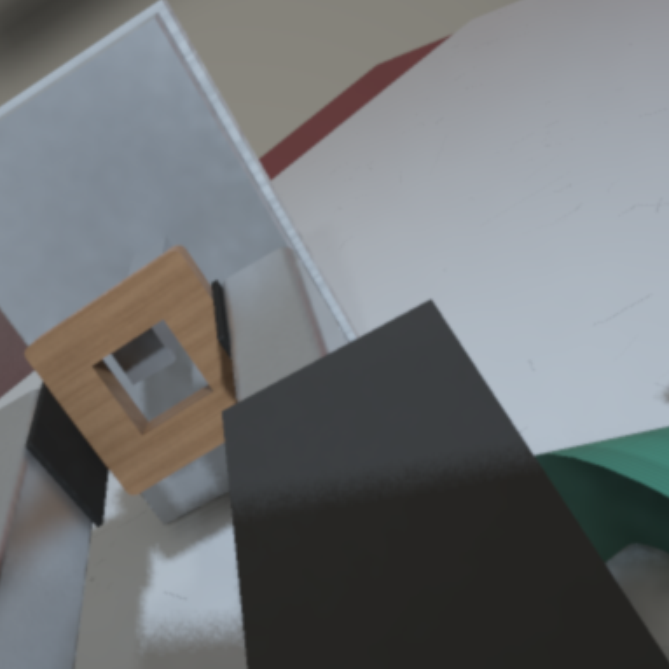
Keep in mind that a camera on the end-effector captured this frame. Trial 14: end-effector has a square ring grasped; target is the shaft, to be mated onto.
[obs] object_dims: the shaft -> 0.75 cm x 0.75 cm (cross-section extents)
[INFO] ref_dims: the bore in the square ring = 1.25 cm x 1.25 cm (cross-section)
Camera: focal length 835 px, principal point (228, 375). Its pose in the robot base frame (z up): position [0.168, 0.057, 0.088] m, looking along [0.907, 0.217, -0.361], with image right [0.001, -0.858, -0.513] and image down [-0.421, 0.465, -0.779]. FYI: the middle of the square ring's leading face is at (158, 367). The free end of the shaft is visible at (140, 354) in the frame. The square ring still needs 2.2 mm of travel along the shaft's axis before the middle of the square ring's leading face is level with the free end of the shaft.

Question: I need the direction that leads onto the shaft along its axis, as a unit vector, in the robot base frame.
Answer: [1.00, 0.02, 0.00]
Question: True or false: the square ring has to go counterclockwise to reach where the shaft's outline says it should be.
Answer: False.
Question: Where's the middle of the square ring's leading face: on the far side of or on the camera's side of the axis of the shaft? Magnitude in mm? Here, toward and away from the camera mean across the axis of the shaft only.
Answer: far side, 1 mm
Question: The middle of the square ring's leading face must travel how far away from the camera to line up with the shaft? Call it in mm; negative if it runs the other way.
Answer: -1
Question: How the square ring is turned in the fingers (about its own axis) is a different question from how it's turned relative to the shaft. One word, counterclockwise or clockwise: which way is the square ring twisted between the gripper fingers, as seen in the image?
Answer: counterclockwise
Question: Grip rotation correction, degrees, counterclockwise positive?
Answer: -3°
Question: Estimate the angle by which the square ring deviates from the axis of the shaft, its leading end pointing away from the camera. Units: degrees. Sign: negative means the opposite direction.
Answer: 7
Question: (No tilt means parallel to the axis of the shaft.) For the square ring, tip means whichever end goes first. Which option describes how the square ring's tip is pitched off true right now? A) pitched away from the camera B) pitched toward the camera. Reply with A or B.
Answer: A
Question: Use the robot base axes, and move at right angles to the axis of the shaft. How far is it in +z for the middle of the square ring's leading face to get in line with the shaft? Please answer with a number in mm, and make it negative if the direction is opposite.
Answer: 2
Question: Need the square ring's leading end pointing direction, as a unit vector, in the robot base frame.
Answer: [0.99, 0.02, -0.15]
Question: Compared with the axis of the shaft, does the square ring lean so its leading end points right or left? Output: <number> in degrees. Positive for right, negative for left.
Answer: 5
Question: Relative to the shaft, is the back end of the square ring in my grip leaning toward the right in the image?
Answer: No
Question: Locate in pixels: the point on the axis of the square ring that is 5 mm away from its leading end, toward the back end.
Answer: (153, 376)
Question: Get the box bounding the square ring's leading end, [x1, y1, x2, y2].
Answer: [32, 240, 283, 482]
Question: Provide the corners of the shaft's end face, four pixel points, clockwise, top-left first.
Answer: (105, 346), (147, 321), (175, 361), (133, 385)
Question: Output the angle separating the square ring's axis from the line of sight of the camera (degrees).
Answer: 18°
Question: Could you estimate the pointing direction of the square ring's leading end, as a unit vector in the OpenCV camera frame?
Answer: [0.06, -0.29, 0.95]
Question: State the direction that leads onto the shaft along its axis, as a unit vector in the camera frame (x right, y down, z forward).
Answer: [-0.01, -0.41, 0.91]
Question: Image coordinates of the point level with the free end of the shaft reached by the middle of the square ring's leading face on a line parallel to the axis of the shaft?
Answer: (159, 360)
